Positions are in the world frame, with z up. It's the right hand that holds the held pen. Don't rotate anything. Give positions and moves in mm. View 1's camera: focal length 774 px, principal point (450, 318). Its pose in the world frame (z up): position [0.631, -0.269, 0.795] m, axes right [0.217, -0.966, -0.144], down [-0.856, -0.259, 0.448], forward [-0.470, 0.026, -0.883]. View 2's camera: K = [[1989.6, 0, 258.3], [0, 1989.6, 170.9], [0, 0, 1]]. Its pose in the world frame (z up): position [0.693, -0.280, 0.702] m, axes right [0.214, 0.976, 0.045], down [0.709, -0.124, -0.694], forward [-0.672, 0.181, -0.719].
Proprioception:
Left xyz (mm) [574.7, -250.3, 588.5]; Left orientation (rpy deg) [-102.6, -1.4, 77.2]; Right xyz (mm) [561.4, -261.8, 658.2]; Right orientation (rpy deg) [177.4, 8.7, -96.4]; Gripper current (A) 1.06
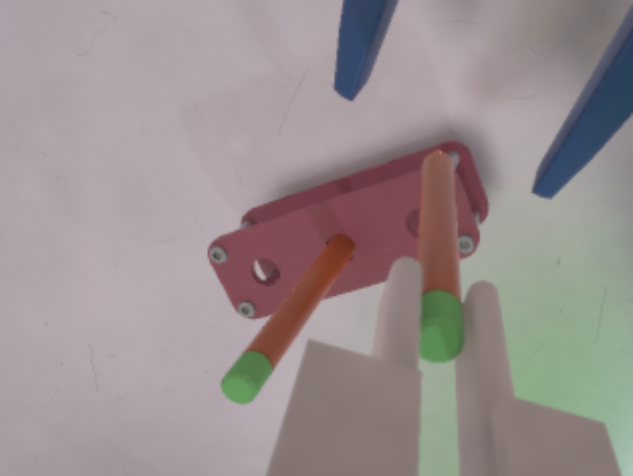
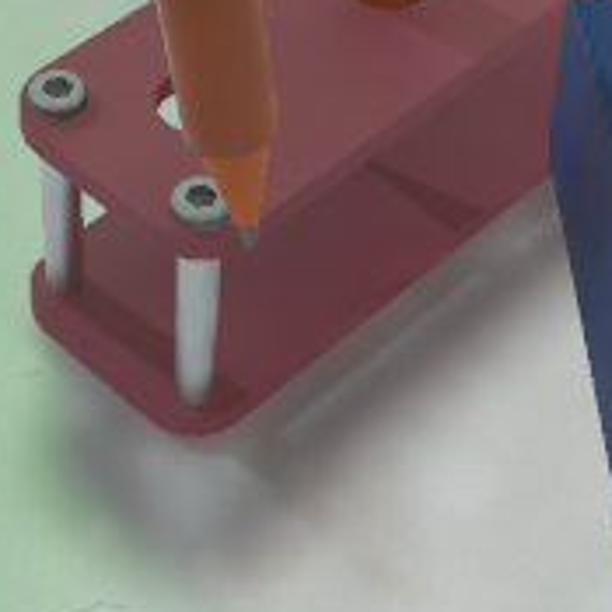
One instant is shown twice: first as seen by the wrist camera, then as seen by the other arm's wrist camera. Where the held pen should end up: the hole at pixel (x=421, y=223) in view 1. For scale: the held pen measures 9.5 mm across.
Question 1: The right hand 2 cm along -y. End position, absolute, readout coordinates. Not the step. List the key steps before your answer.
Now at [561.4, -261.8, 658.2]
Move by [0.0, -20.0, 0.0]
x: 561.4 + 0.0 = 561.4
y: -261.8 - 20.0 = -281.8
z: 658.2 + 0.0 = 658.2
Answer: [561.4, -281.8, 658.2]
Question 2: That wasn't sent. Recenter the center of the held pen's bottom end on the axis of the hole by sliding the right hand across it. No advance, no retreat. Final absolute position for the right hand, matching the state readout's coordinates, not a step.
[532.4, -260.9, 658.2]
